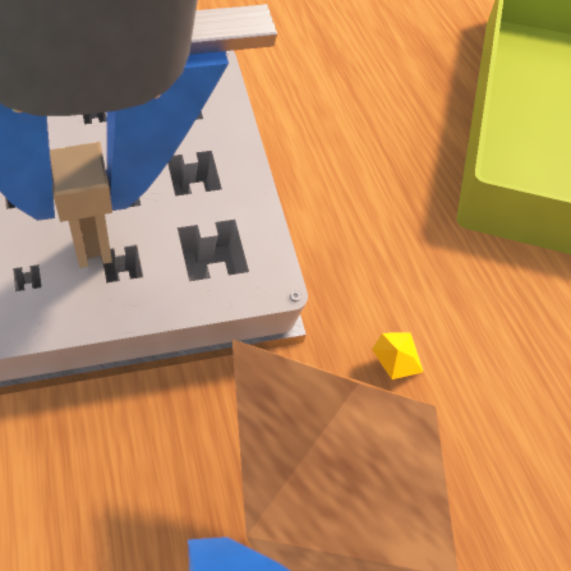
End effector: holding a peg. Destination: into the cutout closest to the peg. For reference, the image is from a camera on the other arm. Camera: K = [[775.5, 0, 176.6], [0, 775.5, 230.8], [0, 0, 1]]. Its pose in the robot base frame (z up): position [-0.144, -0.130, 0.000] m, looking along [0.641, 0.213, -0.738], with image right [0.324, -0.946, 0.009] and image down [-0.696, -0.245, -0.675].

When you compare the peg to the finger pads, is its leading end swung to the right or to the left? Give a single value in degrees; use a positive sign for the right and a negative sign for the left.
5
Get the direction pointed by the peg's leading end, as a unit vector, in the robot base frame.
[0.24, 0.08, -0.97]
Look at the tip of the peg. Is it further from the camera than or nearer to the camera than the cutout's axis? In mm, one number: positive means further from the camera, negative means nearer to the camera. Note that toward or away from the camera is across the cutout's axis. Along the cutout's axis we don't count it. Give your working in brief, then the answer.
Leading end at (93, 251), cutout at (121, 263)
Gap along the axis ≈ 0.5 mm
Pushed straight in, it lands at (93, 251)
Its miss has a component of 13.1 px further from the camera
Scale that way ≈ 2.18 px/mm
Offset = 13.1 / 2.18 = 6.0 mm
Answer: 6.0
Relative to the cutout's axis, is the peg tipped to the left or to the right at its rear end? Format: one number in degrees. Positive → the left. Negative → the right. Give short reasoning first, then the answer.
Leading end at (93, 251)
50 mm back along its center line: (81, 188)
If it were straight, that would be at (88, 187)
The difference has a component of 7.3 px to the left
At about 2.84 px/mm, that's 7.3 / 2.84 = 2.6 mm
Its rear end leans asin(2.6 / 50) = 3° that way, so its leading end points to the right
Answer: 3
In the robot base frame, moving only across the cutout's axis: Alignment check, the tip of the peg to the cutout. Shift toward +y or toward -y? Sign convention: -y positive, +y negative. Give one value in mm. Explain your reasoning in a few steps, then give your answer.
Move to the right ≈ 11.3 mm, along [0.41, -0.91, -0.03]
Move further from the camera ≈ -6.0 mm, along [0.89, 0.39, 0.25]
y: 11.3 × -0.91 + -6.0 × 0.39 = -12.6 mm
Answer: 12.6
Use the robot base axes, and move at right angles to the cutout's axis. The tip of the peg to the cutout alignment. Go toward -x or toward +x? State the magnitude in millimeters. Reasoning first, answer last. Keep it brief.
Move to the right ≈ 11.3 mm, along [0.41, -0.91, -0.03]
Move further from the camera ≈ -6.0 mm, along [0.89, 0.39, 0.25]
x: 11.3 × 0.41 + -6.0 × 0.89 = -0.7 mm
Answer: -x, 0.7 mm
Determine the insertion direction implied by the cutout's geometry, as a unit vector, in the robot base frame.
[0.21, 0.13, -0.97]
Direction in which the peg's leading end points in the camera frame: [-0.01, 0.47, 0.88]
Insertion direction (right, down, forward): [-0.06, 0.48, 0.88]
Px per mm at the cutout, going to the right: 2.5
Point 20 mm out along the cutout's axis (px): (121, 240)
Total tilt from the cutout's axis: 3°
